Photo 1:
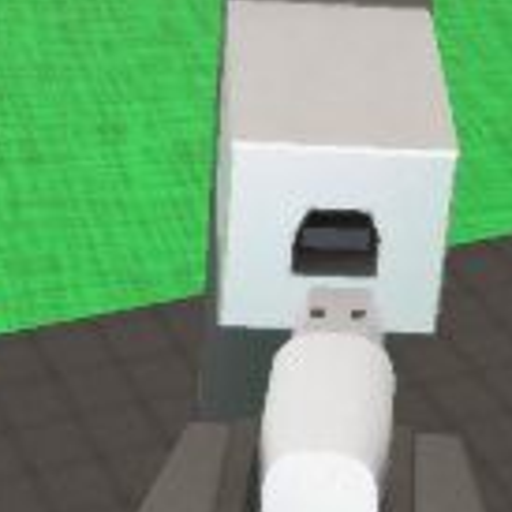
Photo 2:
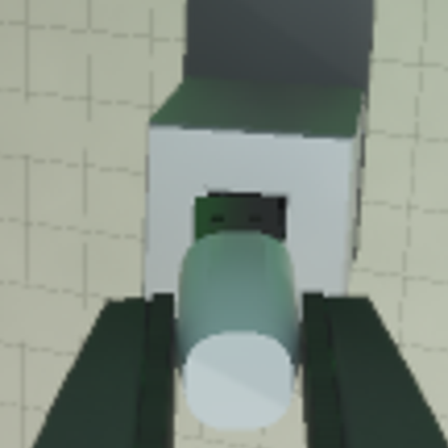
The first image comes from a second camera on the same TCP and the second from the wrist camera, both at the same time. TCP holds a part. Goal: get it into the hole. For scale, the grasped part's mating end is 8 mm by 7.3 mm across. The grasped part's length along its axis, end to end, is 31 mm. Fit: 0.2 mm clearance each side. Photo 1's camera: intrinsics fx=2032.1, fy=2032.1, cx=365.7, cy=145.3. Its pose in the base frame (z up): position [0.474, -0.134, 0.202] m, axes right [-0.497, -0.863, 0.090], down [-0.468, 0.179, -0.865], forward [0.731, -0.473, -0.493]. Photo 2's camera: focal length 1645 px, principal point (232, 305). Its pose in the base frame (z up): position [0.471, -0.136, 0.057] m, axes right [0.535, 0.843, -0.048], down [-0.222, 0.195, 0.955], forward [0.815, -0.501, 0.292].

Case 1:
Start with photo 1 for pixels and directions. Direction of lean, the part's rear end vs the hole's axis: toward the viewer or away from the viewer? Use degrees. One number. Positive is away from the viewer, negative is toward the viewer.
-9
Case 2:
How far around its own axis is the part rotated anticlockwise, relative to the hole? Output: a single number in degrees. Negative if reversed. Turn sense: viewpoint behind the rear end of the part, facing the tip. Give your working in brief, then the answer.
Across its tip, its midline runs from (296, 320) to (383, 324)
Matched to the hole, that would run from (296, 318) to (383, 326)
So it's rolled about 3° anticlockwise
Final answer: 3
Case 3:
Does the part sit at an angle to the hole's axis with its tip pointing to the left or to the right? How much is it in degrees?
Right, 5 deg
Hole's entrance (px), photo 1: (336, 243)
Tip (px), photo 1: (339, 322)
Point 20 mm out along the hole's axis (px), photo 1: (348, 368)
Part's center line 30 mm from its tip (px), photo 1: (320, 495)
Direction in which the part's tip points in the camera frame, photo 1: [0.04, -0.36, 0.93]
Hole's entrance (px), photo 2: (245, 229)
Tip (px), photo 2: (236, 231)
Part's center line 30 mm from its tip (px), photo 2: (238, 376)
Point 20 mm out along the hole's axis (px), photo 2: (223, 282)
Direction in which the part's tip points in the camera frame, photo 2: [0.00, -0.42, 0.91]
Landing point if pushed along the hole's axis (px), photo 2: (246, 208)
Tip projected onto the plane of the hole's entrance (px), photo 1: (334, 262)
